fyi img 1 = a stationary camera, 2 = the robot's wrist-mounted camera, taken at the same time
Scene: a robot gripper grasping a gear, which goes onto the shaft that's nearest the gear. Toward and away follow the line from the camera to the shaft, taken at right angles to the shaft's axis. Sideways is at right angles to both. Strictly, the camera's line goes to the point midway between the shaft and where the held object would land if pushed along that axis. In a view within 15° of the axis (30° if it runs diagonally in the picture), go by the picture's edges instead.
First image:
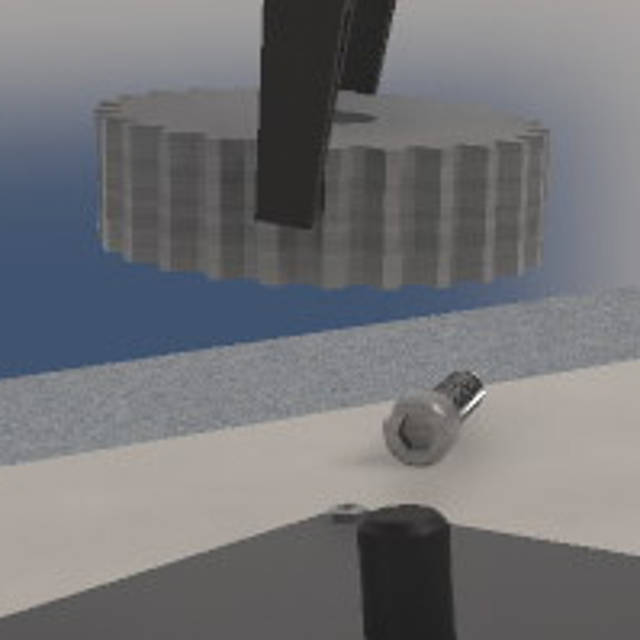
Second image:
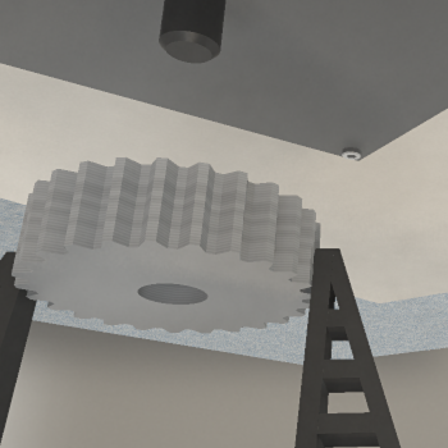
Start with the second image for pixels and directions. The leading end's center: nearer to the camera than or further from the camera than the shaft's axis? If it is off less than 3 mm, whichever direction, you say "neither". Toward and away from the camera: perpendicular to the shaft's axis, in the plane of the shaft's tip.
Further

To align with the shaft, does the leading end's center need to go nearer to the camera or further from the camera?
Nearer

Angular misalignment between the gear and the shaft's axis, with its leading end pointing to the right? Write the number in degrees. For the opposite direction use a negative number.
+1

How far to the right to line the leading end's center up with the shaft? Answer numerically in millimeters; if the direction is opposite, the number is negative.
-2

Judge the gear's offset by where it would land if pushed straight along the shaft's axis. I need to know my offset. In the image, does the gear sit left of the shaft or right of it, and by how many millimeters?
Right of it, 2 mm

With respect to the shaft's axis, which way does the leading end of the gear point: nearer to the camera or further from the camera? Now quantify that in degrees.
5 degrees further
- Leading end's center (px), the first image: x=323, y=245
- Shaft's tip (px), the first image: x=402, y=513
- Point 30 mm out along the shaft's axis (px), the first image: x=382, y=219
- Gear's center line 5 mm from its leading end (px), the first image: x=323, y=195
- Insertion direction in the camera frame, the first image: [0.03, 0.94, 0.34]
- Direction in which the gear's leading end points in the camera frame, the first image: [-0.06, 0.93, 0.36]
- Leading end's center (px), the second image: x=182, y=221
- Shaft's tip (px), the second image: x=189, y=52
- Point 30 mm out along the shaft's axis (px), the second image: x=168, y=223
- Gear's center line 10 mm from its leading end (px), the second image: x=175, y=278
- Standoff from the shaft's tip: 28 mm
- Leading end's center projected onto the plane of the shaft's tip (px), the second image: x=200, y=70
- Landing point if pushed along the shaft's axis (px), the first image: x=343, y=515

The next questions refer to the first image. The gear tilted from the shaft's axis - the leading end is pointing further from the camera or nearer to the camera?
Further

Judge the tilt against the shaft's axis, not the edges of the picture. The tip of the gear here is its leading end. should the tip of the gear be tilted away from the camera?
no

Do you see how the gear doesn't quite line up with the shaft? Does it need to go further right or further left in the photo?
It needs to go further right.

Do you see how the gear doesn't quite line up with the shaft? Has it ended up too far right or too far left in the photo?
It's ended up too far left.

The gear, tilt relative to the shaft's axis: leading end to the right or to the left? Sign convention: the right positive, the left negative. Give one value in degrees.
-5

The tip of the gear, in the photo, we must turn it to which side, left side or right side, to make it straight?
right
